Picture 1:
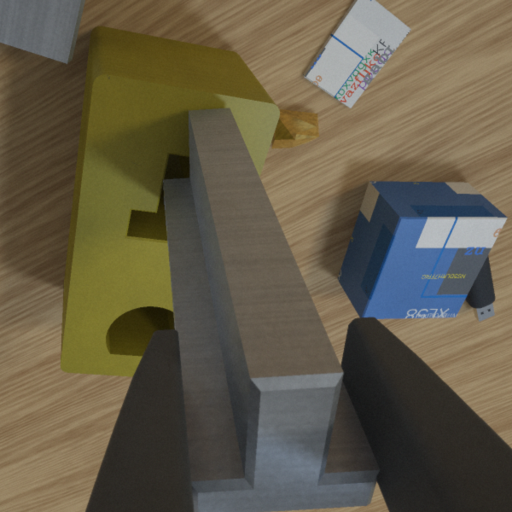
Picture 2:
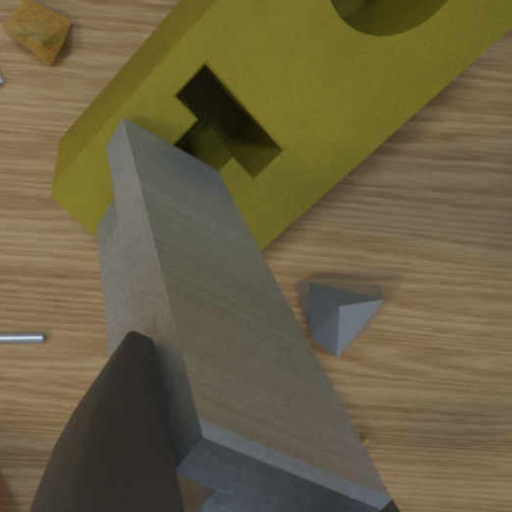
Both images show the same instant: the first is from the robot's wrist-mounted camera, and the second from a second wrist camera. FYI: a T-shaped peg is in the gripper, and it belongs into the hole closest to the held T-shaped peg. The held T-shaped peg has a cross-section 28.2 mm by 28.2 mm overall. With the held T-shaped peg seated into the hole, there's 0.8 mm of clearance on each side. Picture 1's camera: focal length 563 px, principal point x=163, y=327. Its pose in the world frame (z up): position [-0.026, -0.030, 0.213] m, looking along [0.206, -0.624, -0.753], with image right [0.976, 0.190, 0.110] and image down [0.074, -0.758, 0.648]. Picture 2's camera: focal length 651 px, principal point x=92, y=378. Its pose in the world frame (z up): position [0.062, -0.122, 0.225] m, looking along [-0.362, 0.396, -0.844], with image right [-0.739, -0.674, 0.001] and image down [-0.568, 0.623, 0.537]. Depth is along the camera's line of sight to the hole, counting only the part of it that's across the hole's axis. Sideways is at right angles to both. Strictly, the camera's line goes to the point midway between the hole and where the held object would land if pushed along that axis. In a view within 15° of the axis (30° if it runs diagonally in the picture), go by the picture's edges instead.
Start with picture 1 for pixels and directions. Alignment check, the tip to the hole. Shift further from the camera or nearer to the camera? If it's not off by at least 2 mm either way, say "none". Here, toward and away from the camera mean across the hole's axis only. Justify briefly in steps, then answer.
Picture 1: tip at x=208, y=156, hole at x=180, y=202
Picture 2: tip at x=141, y=190, hole at x=201, y=154
Let g be the gap along the axis, d the offset away from picture 1's camera, and s the offset to the right in picture 1
s ≈ 12.7 mm
In picture 1 it looks -10.5 mm out along the axis: 0.49 g + 0.87 d - 0.06 s = -10.5
In picture 2 it looks -0.6 mm out along the axis: 0.28 g - 0.66 d - 0.7 s = -0.6
Solving: g = 1.4 mm, d = -12.0 mm
So: Further
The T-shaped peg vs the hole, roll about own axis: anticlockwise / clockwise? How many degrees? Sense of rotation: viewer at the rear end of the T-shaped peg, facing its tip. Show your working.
Across its tip, its midline runs from x=165, y=159 to x=251, y=153
Matched to the hole, that would run from x=166, y=148 to x=250, y=163
So it's rolled about 14° anticlockwise
So: Anticlockwise, 14°
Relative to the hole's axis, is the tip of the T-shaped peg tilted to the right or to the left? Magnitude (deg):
Right, 3°
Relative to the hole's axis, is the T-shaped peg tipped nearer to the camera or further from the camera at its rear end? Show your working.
If it were straight, the T-shaped peg would be seen about 26° from end-on
It's seen about 21° from end-on
Its rear end leans 26 - 21 = 5° nearer to the camera, so its tip points further from the camera
So: Nearer
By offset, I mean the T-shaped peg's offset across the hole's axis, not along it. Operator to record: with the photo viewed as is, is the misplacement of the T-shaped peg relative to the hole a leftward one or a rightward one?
Rightward
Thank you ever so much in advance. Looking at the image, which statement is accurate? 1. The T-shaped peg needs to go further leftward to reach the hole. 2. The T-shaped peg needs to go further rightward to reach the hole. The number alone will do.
1
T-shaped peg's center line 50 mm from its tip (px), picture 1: x=230, y=236
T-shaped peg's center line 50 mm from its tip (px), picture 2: x=165, y=285
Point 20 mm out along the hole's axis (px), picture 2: x=213, y=176
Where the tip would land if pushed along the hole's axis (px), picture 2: x=141, y=189
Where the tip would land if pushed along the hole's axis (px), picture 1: x=208, y=154
